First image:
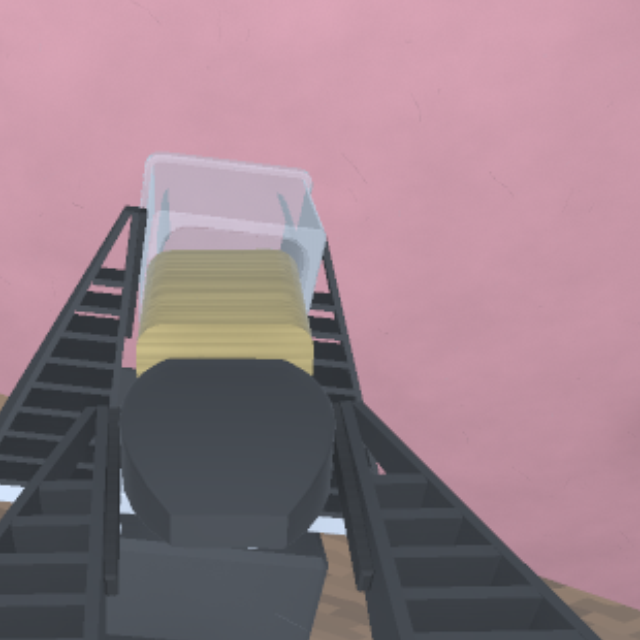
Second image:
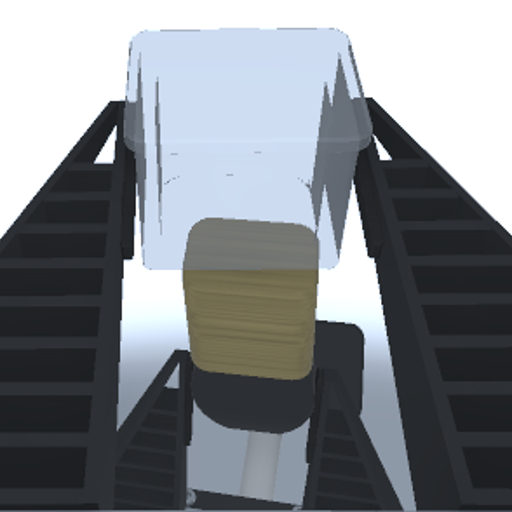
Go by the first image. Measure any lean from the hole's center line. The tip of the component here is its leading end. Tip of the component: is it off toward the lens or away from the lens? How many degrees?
Away from the lens, 2°
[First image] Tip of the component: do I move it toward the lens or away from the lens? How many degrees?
Toward the lens, 2°
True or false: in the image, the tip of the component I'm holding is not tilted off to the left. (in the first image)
True
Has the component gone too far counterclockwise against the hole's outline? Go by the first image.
Yes
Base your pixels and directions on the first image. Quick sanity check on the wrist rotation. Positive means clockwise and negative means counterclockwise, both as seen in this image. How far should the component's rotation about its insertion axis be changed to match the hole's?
9°
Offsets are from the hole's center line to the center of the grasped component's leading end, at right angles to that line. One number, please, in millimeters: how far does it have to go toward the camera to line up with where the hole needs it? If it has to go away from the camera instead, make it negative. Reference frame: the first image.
-5 mm
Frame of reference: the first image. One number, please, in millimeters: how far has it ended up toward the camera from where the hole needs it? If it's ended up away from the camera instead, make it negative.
+5 mm
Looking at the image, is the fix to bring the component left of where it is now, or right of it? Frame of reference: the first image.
The fix is to bring it right.
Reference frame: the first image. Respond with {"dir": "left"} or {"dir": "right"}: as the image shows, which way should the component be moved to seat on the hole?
{"dir": "right"}
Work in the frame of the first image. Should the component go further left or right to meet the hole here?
right
